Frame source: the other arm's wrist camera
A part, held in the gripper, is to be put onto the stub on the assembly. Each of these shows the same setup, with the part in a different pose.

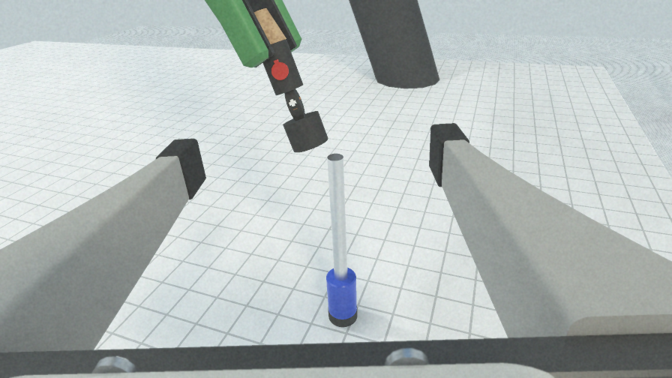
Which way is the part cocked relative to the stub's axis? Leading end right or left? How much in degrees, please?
Right, 17°
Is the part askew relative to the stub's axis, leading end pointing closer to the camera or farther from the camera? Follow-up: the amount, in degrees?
Closer, 14°
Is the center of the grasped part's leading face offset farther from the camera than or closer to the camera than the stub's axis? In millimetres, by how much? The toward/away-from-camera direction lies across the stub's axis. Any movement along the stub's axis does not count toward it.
Farther, 6.2 mm
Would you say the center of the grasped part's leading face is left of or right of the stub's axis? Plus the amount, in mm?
Left, 9.2 mm
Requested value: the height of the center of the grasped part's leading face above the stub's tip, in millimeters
2.8 mm

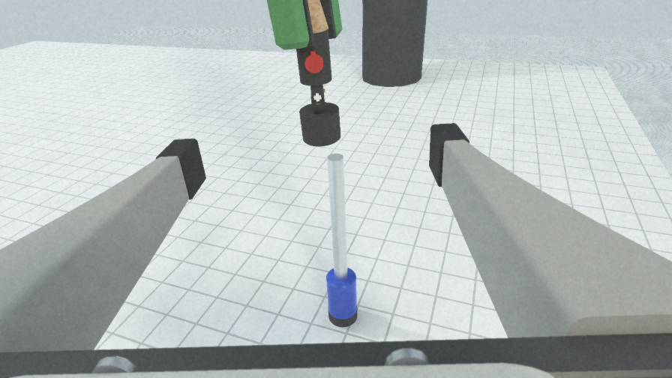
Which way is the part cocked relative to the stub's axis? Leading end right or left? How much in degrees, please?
Right, 2°
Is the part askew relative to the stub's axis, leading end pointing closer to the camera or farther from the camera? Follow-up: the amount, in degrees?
Farther, 2°
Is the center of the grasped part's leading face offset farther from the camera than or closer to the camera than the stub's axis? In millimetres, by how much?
Farther, 3.3 mm
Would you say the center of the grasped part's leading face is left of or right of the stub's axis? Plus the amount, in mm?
Left, 4.8 mm
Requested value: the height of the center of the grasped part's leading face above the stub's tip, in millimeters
7.1 mm

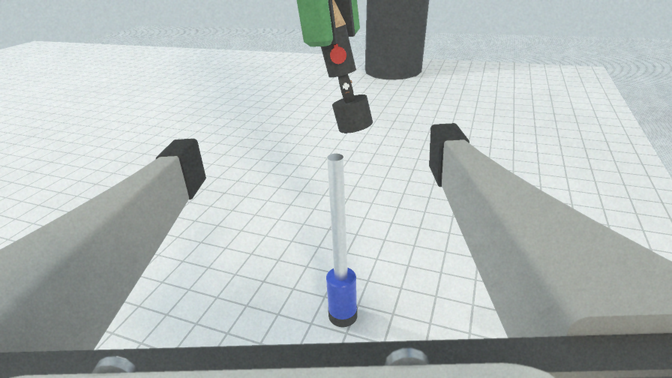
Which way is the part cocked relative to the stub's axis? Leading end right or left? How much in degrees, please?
Right, 12°
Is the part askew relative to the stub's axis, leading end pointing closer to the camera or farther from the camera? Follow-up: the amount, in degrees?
Closer, 7°
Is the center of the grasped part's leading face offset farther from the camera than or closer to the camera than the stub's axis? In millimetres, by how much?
Farther, 19.2 mm
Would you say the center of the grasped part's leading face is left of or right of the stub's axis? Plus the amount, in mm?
Right, 8.9 mm
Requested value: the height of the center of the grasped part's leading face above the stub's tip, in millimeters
4.1 mm

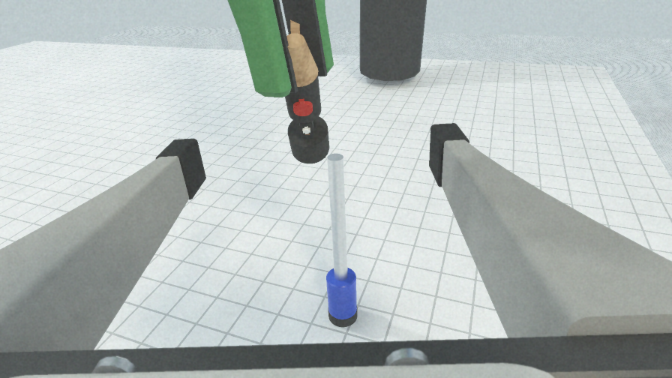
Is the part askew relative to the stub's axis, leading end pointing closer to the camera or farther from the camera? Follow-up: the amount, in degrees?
Farther, 29°
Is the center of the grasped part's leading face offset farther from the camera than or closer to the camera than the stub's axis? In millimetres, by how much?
Farther, 2.0 mm
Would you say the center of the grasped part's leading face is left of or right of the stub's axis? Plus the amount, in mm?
Left, 9.4 mm
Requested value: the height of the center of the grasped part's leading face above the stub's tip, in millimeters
3.6 mm
